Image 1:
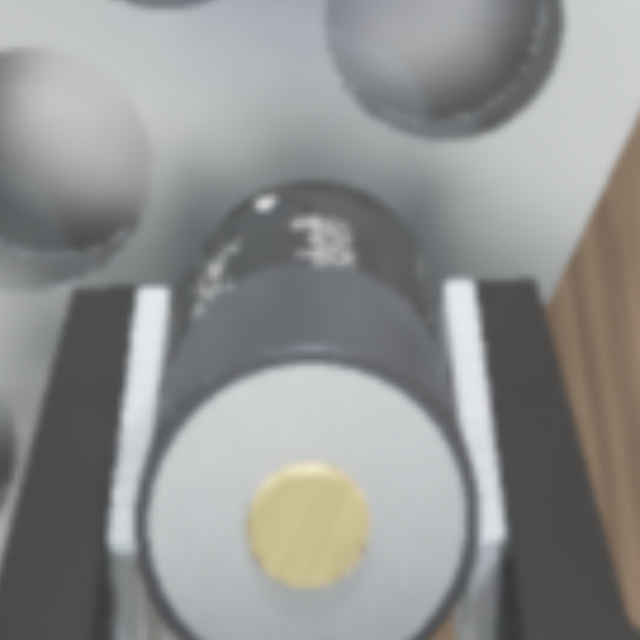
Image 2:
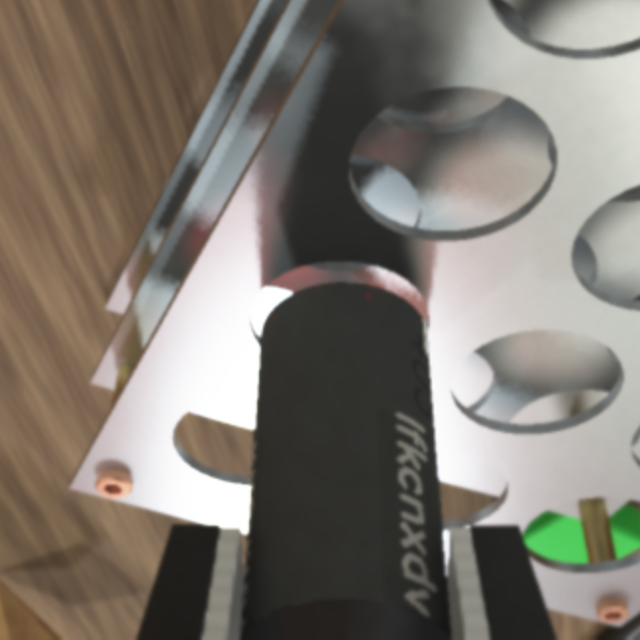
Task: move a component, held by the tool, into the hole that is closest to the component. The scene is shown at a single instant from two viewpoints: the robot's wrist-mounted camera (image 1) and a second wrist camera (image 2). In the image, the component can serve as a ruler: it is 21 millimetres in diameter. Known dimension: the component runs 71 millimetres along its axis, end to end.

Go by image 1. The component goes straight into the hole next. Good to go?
Yes. It's lined up and straight, so push it straight in.
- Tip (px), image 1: [306, 302]
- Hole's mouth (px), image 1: [312, 300]
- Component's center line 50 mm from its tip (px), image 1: [307, 438]
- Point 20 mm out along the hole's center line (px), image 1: [312, 344]
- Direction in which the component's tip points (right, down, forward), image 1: [-0.09, -0.02, 1.00]
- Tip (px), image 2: [343, 336]
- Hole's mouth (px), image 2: [339, 323]
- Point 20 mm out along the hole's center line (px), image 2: [340, 460]
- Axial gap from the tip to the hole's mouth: 2 mm
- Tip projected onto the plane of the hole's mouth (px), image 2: [343, 324]
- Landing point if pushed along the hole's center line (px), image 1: [306, 299]
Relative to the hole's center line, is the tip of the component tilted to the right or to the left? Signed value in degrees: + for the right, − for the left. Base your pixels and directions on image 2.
0
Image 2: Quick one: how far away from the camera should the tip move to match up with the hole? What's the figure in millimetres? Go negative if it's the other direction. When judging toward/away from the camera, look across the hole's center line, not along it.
0
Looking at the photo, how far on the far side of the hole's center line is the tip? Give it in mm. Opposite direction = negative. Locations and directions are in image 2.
0
